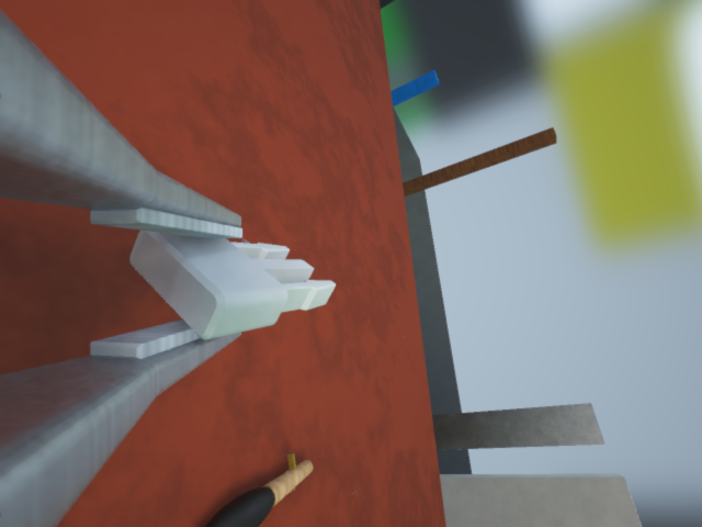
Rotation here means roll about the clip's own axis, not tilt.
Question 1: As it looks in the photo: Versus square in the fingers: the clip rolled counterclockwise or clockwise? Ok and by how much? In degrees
Clockwise, 32°

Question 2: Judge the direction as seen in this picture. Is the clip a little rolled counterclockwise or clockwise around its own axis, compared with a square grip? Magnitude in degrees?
Clockwise, 32°
